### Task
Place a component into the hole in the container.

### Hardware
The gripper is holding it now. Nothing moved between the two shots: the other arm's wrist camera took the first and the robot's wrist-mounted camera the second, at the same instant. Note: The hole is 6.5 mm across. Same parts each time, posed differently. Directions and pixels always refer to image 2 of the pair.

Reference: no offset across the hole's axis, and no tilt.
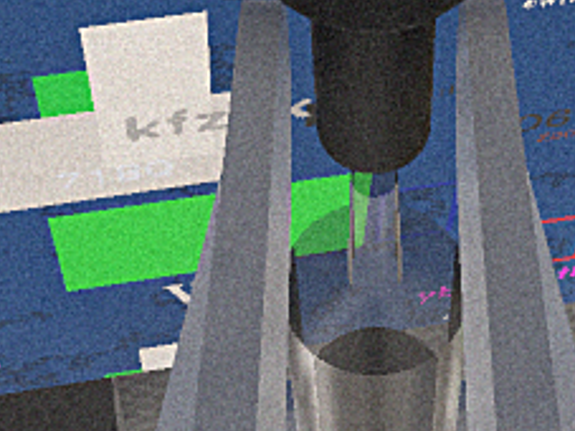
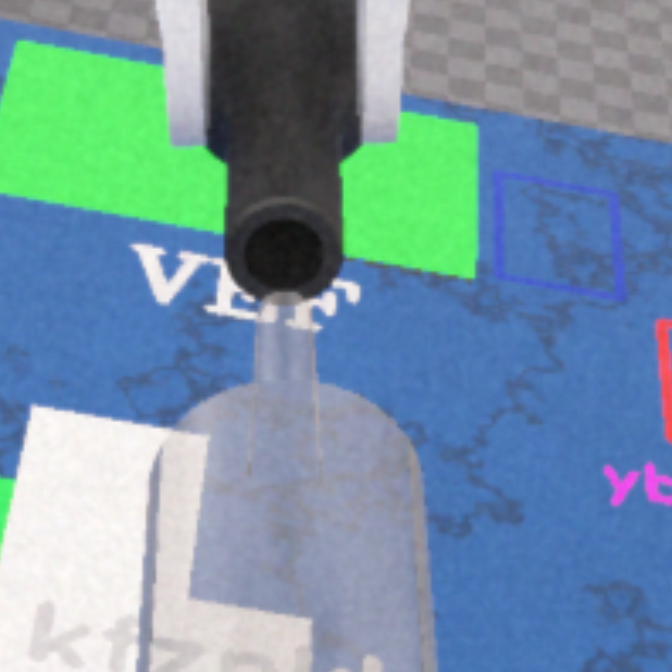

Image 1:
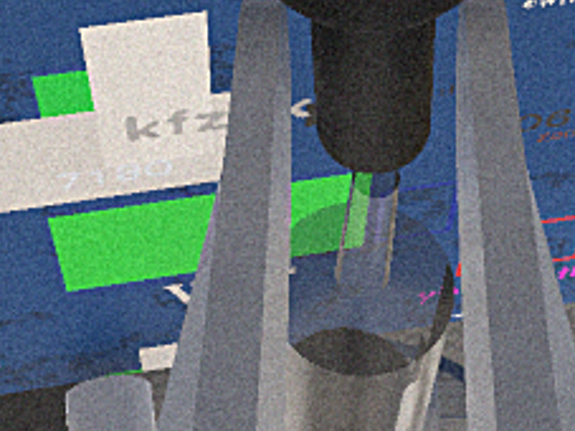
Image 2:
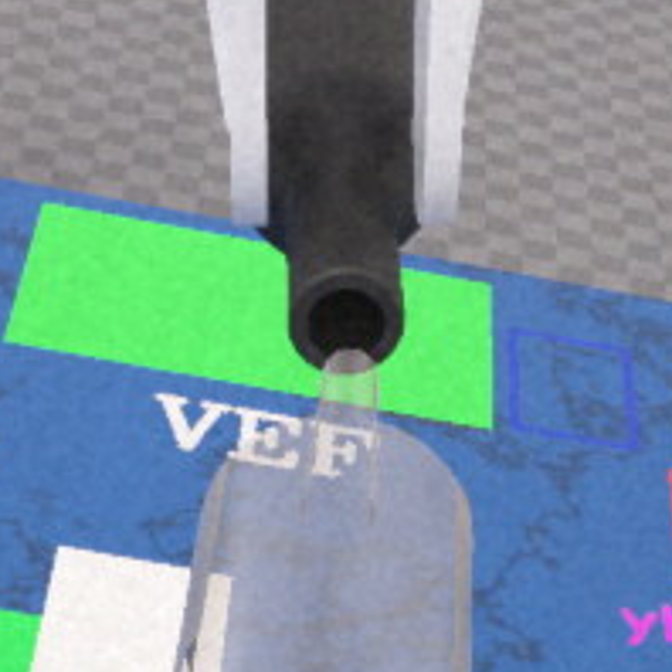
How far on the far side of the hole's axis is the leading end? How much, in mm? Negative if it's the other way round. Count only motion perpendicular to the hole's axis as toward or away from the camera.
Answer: -0.2
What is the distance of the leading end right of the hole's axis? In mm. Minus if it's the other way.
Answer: 0.2
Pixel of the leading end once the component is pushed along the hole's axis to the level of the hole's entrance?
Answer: (348, 321)
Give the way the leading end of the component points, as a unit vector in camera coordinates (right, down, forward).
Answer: [0.10, -0.67, 0.74]
